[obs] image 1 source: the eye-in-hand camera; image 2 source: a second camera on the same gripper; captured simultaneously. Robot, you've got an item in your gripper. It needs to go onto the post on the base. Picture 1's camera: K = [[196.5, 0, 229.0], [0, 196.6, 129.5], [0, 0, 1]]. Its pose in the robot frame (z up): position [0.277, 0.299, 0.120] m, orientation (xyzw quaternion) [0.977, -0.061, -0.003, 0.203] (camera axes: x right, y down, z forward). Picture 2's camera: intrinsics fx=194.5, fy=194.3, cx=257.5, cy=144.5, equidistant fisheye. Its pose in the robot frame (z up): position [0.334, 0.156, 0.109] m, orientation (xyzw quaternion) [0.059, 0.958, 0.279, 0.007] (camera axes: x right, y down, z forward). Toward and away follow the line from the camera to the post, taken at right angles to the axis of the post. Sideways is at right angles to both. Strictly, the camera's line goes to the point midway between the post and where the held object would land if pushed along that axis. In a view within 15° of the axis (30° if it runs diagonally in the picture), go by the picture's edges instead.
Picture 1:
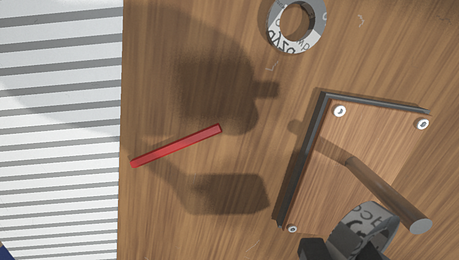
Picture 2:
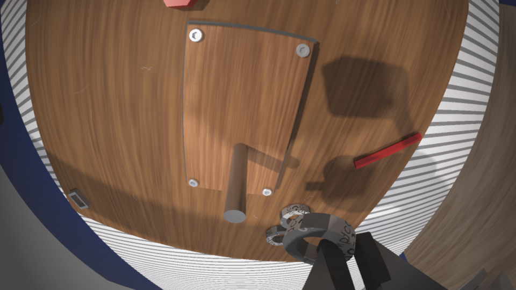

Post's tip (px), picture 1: (420, 226)
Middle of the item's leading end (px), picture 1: (350, 233)
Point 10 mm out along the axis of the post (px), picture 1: (445, 249)
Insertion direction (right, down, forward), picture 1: [-0.02, -0.40, 0.92]
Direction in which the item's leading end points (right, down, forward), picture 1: [-0.43, -0.37, 0.82]
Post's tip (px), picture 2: (234, 216)
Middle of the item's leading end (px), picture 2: (321, 235)
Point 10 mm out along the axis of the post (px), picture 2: (233, 237)
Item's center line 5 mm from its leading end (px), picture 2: (318, 244)
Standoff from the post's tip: 7.3 mm
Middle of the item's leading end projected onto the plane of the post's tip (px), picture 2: (317, 221)
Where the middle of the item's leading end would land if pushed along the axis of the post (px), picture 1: (340, 217)
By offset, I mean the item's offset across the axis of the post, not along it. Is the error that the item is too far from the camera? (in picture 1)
No
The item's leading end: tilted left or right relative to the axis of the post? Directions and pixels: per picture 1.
Left
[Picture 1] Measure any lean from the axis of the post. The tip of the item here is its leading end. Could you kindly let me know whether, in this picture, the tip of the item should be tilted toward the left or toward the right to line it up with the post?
The tip should be tilted toward the right.
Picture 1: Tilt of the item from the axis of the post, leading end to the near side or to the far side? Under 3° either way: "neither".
Near side
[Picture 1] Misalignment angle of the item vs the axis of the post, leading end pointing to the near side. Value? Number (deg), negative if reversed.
18.1
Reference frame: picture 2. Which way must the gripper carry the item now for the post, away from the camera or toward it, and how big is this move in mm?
Toward the camera, 11.0 mm.
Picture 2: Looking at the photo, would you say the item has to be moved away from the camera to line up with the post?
No
